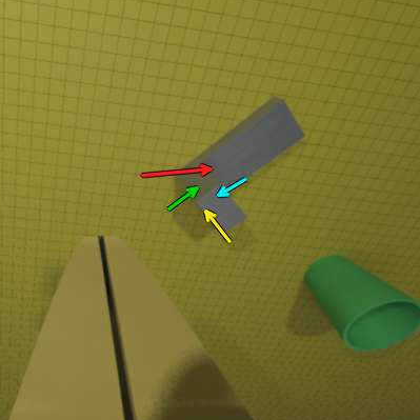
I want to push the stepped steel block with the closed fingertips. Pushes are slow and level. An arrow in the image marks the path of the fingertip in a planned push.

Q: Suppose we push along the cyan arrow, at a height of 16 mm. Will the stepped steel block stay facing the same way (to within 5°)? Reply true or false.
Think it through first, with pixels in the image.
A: The push goes from (245, 179) to (218, 195).
In the image, it goes mostly left.
The center of mass is at (226, 172).
The push's line passes below the center of mass.
Pushing left, below the center of mass, turns it clockwise.
Answer: false
